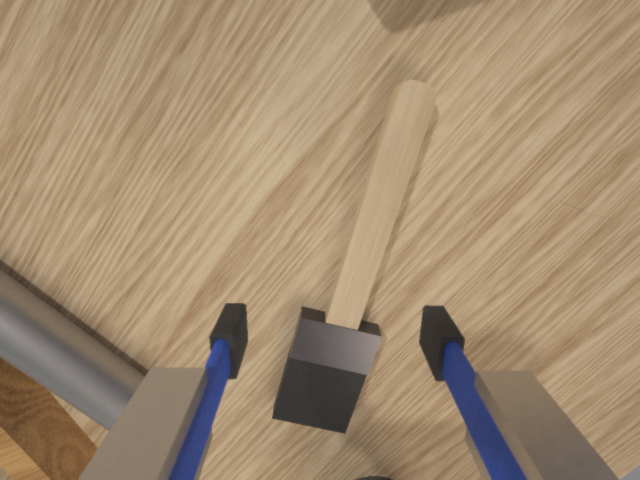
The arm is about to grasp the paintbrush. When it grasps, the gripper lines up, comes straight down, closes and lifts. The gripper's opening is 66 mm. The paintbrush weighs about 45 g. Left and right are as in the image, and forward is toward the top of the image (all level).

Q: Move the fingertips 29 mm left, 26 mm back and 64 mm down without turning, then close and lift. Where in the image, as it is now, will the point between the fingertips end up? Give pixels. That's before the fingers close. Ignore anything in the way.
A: (277, 303)

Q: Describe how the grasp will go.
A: A finger hits the paintbrush on the way in.

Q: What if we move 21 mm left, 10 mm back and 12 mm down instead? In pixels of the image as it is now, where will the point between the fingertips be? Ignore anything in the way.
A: (283, 329)

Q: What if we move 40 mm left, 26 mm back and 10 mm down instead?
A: (239, 365)

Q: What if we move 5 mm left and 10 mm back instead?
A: (320, 345)

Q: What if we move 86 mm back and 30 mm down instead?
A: (330, 436)

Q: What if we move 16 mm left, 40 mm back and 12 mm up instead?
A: (293, 432)
